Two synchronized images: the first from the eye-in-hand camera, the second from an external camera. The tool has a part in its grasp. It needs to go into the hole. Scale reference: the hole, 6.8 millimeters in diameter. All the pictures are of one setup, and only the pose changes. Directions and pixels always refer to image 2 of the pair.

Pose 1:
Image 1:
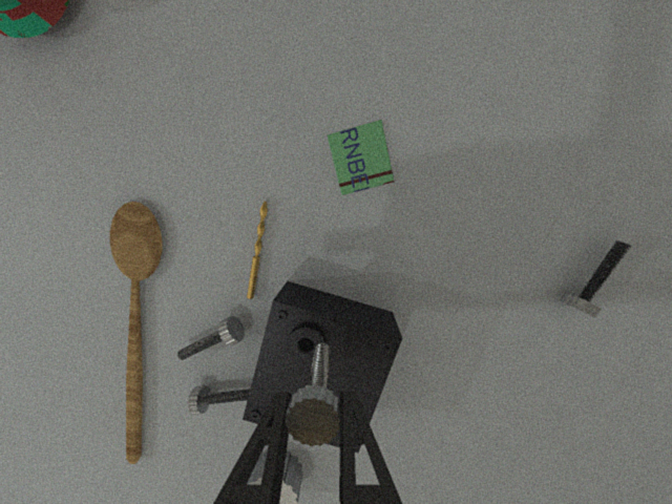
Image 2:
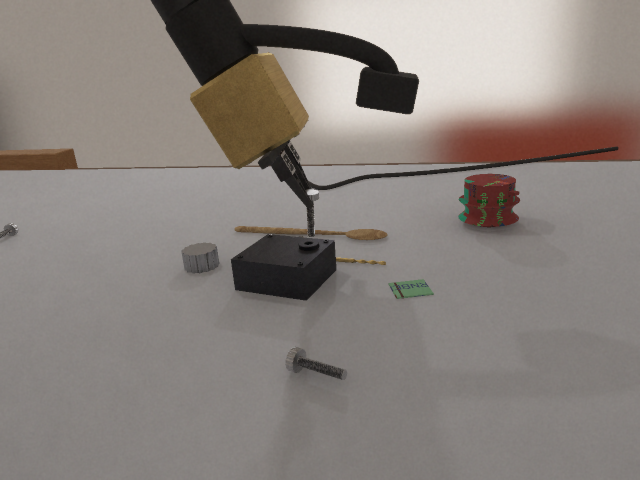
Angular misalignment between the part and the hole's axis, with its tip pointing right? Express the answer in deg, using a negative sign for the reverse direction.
-2
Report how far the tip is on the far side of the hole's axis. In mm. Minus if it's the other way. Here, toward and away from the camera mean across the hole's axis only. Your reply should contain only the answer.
-9
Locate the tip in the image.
(311, 235)
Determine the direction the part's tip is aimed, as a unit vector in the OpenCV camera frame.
[0.03, 0.92, 0.38]

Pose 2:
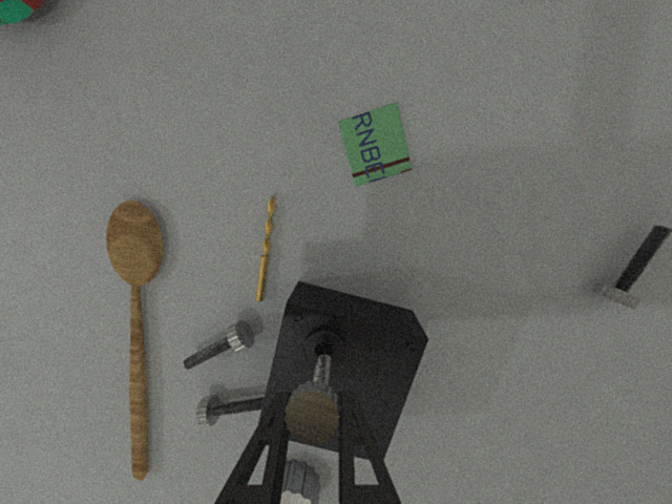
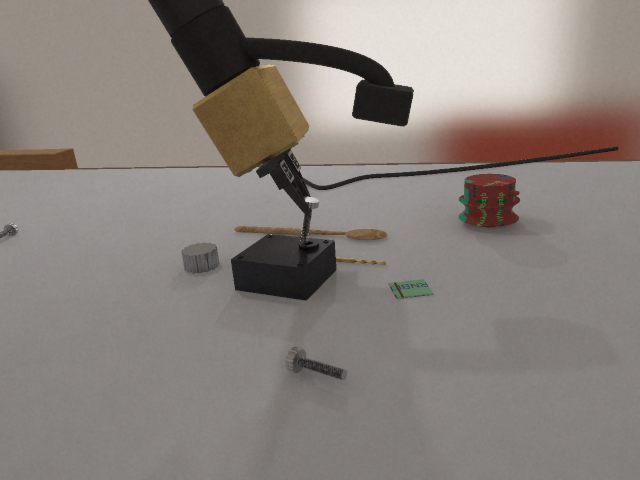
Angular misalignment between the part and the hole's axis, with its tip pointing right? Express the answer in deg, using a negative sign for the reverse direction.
-12
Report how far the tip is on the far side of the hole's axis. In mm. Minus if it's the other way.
0
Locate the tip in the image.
(304, 241)
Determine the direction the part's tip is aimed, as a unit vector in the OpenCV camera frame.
[-0.15, 0.92, 0.37]

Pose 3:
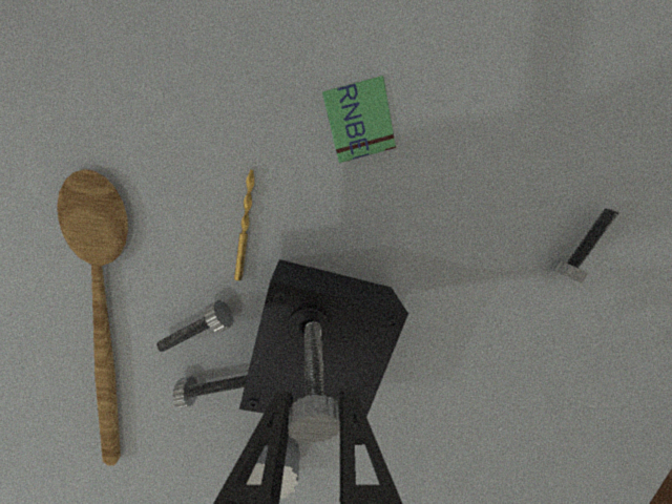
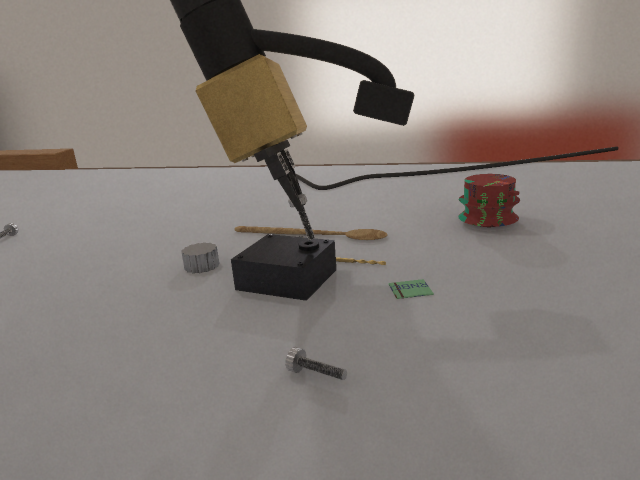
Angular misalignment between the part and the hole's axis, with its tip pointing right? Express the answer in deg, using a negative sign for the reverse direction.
15
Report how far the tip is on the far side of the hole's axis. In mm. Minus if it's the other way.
-2
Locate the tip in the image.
(311, 238)
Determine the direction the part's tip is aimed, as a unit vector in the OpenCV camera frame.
[0.32, 0.89, 0.32]
